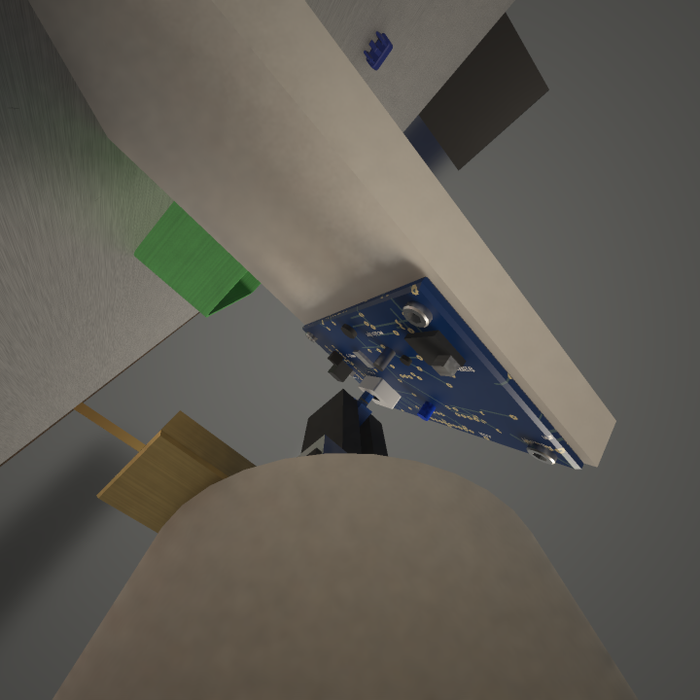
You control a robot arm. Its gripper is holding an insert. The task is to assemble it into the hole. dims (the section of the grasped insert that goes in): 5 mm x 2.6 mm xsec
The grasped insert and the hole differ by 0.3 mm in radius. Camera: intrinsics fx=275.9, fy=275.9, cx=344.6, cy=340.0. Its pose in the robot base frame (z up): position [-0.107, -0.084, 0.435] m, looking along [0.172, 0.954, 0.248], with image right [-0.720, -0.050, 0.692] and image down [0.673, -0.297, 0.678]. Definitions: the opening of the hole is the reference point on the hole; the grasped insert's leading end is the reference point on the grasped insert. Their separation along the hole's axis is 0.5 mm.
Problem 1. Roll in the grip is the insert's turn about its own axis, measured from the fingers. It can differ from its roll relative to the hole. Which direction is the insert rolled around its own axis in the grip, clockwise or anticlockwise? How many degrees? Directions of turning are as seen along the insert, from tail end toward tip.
Can't tell exactly from this view: probably between 26 deg clockwise and 11 deg anticlockwise. I'd look again from closer, or from another side.
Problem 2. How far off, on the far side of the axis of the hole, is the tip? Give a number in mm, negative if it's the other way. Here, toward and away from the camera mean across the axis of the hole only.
-3
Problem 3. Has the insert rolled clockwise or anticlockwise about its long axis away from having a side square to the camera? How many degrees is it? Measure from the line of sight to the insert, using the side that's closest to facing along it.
Unclear from this view: somewhere between 40 deg clockwise and 3 deg clockwise. I'd look again from closer, or from another side.
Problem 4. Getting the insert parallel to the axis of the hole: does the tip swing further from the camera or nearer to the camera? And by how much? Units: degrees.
Further, 7 deg
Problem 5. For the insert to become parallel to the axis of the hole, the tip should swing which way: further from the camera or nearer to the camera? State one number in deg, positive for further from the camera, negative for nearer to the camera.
7
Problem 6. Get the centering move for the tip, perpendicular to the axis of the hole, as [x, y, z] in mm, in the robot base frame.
[0.6, 1.1, 3.4]
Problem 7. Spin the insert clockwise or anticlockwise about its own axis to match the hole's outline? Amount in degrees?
Can't tell exactly from this view: probably between 28 deg clockwise and 9 deg anticlockwise. I'd look again from closer, or from another side.
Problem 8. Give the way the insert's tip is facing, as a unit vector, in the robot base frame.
[-0.94, 0.35, -0.05]
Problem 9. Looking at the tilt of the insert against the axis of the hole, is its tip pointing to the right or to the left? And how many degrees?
Right, 1 deg
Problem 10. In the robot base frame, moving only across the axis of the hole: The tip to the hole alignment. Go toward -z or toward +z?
+z
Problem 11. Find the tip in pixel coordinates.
(369, 393)
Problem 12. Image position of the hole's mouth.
(374, 397)
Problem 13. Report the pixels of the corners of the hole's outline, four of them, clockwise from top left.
(368, 393), (374, 395), (380, 401), (373, 398)
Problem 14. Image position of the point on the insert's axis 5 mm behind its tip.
(361, 403)
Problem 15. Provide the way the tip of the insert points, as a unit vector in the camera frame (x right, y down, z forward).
[0.62, -0.76, 0.16]
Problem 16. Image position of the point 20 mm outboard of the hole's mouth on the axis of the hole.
(344, 437)
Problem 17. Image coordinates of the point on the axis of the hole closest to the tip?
(373, 398)
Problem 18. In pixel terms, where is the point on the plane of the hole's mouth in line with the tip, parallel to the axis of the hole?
(370, 392)
